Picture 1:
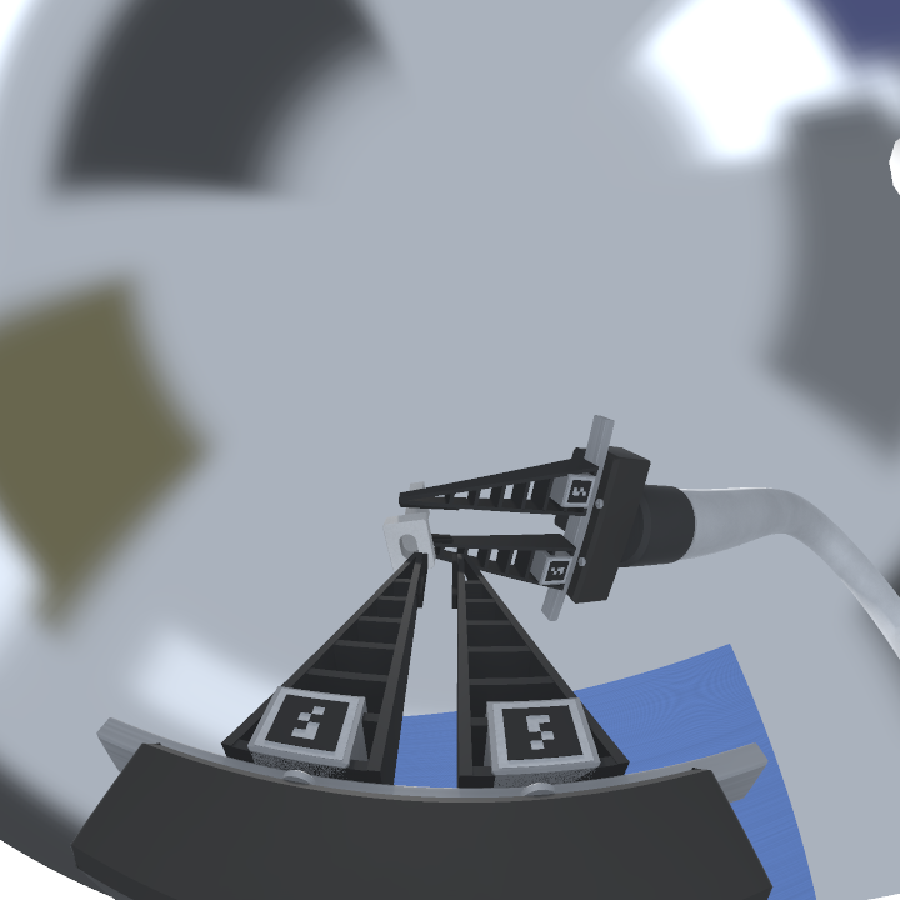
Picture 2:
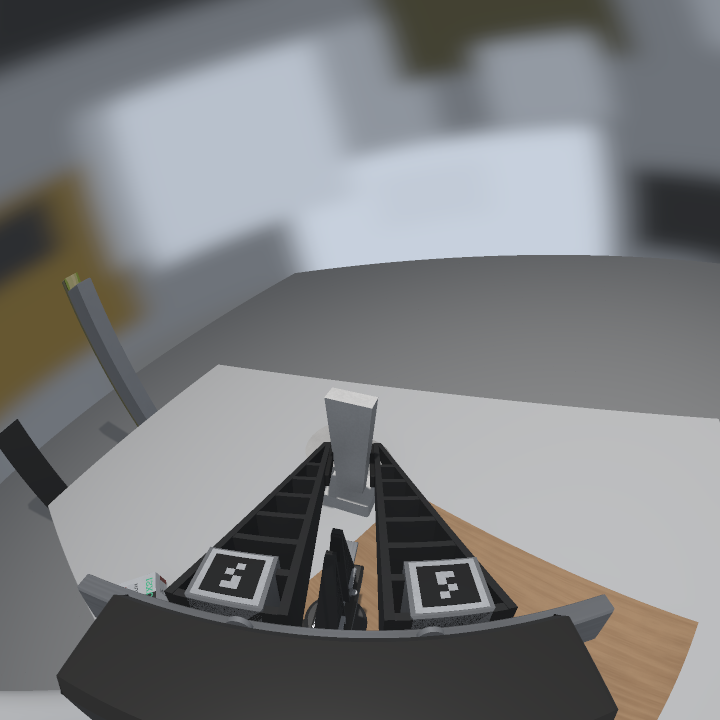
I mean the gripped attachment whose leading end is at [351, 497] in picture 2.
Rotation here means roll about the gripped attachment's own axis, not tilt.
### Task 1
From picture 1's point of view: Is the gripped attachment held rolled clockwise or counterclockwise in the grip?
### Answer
counterclockwise
